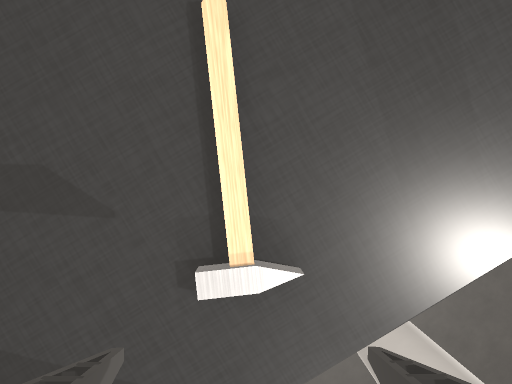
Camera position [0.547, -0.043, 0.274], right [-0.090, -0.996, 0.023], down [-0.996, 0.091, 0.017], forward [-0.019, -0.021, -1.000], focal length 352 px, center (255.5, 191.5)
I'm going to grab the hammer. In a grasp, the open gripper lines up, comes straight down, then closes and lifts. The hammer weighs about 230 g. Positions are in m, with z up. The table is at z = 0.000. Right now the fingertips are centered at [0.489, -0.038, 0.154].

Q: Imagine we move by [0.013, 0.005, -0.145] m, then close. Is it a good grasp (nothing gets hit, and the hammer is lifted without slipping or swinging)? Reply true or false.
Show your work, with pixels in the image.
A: Open fingertips: [184, 245] and [295, 246]
Their height above the table: 0.009 m
Way in: clear.
The fingers overlap it by 0.006 m from their tips.
Width at the pads: 0.018 m
Once gripped, the pads press on it about 5° from head-on.
Weight: about 230 g
Center of mass: [238, 257], 0.009 m horizontally from the middle of where it's gripped
The pads can hold that.
Answer: true

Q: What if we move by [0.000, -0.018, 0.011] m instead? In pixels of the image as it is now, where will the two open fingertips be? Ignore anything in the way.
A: [169, 364] and [435, 363]

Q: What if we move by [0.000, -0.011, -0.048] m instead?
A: [182, 303] and [356, 303]

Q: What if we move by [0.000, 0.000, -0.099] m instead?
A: [179, 278] and [314, 278]

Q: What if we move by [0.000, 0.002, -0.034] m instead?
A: [147, 317] and [337, 317]

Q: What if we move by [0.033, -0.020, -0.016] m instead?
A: [181, 244] and [395, 245]

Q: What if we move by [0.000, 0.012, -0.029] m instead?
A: [120, 324] and [318, 323]
